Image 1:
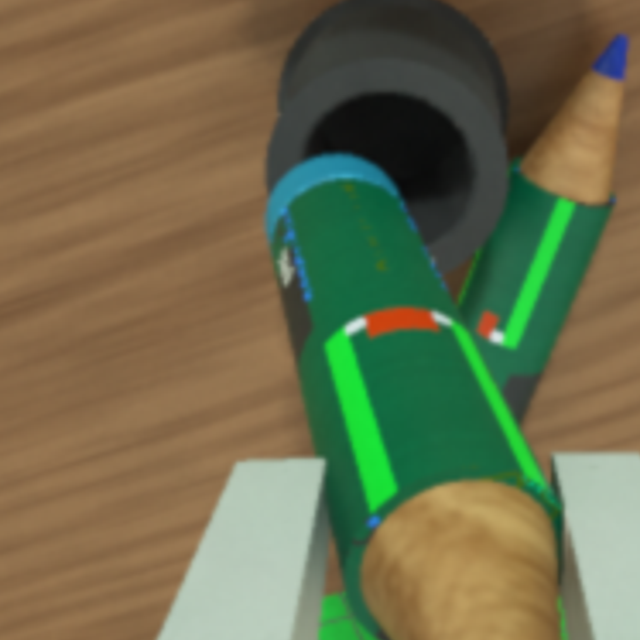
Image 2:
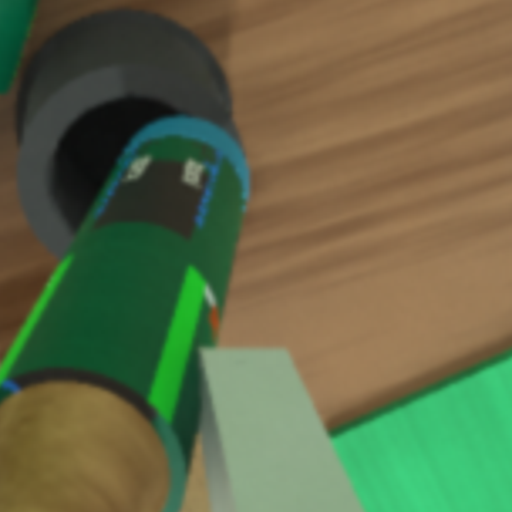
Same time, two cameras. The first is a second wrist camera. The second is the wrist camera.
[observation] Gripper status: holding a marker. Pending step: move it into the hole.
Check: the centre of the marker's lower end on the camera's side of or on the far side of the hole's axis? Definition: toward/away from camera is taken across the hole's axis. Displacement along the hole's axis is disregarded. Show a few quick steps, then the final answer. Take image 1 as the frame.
Image 1: leading end at (333, 217), hole at (387, 177)
Image 2: leading end at (184, 177), hole at (132, 177)
Let g be the gap along the axis, d the offset away from image 1's camera, and s the offset to the right in image 1
s ≈ -6.3 mm
In image 1 it looks 5.7 mm out along the axis: 0.35 g + 0.93 d + 0.05 s = 5.7
In image 2 it looks 1.0 mm out along the axis: 0.31 g - 0.91 d - 0.28 s = 1.0
Solving: g = 7.8 mm, d = 3.5 mm
Answer: far side
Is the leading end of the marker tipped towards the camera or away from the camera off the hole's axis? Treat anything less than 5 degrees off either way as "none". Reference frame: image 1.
none
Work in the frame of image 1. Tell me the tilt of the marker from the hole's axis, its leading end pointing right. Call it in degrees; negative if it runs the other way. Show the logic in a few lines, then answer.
Leading end at (333, 217)
50 mm back along its center line: (406, 419)
If it were straight, that would be at (292, 430)
The difference has a component of 111.8 px right
At about 11.12 px/mm, that's 111.8 / 11.12 = 10.1 mm
Its rear end leans asin(10.1 / 50) = 12° that way, so its leading end points left
Answer: -12
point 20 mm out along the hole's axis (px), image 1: (382, 237)
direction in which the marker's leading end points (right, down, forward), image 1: [-0.24, -0.41, 0.88]
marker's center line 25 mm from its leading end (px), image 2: (158, 246)
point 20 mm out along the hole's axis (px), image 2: (138, 227)
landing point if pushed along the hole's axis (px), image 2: (180, 160)
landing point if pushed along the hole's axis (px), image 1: (337, 194)
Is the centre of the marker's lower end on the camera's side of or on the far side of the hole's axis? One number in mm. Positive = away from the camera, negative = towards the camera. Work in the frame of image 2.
-1.0
